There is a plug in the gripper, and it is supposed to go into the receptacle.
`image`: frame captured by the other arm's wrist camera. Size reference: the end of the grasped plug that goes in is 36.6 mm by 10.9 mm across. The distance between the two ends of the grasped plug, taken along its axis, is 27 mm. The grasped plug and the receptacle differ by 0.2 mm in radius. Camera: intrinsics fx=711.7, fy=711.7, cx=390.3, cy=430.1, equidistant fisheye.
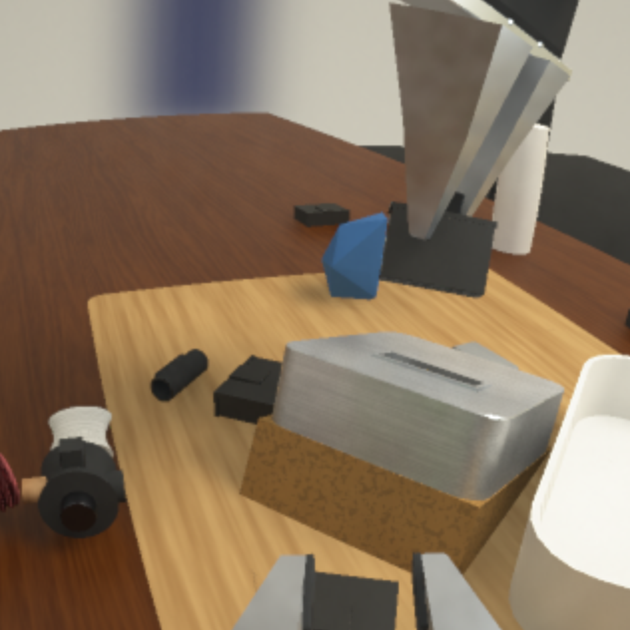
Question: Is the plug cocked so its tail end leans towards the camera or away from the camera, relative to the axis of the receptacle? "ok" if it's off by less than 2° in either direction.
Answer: away
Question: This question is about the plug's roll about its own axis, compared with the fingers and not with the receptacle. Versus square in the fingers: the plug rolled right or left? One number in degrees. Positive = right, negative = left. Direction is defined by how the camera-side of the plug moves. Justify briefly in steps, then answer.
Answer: Across its leading end, its midline runs from (379, 278) to (481, 297)
Square in the fingers, that would run from (384, 283) to (479, 292)
So it's rolled about 31° right
Answer: +31
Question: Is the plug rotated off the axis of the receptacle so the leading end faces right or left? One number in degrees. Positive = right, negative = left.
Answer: +4
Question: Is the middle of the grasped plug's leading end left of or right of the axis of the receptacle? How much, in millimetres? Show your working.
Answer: Leading end at (430, 287), receptacle at (431, 368)
Gap along the axis ≈ 26.9 mm
Pushed straight in, it lands at (412, 360)
Its miss has a component of 20.1 px left
Scale that way ≈ 2.83 px/mm
Offset = 20.1 / 2.83 = 7.1 mm
Answer: 7.1 mm left
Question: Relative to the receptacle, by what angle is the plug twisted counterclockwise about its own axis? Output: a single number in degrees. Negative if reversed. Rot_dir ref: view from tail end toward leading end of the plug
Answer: +29
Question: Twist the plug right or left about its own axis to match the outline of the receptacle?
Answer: left
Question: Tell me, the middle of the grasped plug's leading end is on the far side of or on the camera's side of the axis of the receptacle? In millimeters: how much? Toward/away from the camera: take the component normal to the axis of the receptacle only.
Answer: Unclear from this view: somewhere between 1.0 mm to the camera's side and 14.0 mm to the far side. A closer look or another angle would help.
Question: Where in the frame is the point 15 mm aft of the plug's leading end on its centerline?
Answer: (437, 246)
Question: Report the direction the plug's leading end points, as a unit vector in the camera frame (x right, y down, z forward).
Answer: [-0.17, 0.99, 0.05]
